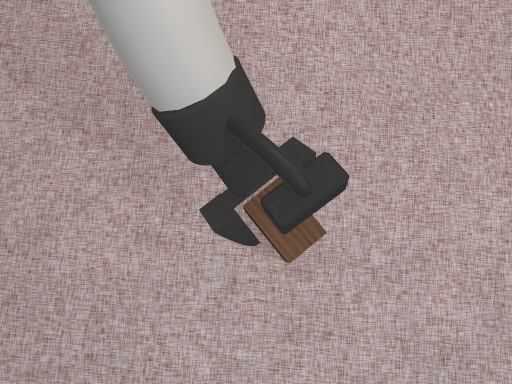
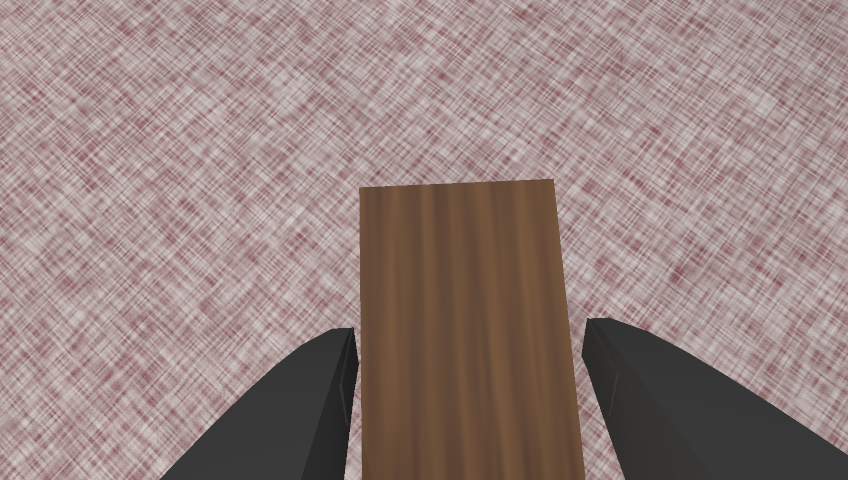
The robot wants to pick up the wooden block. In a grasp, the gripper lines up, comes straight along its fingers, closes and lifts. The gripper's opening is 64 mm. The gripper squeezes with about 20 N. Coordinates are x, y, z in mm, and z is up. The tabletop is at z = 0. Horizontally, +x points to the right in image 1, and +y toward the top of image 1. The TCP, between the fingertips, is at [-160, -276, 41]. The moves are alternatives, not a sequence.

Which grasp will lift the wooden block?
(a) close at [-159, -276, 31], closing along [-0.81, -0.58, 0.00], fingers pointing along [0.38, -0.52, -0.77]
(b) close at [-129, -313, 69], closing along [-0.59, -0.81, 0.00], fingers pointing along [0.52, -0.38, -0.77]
(a)
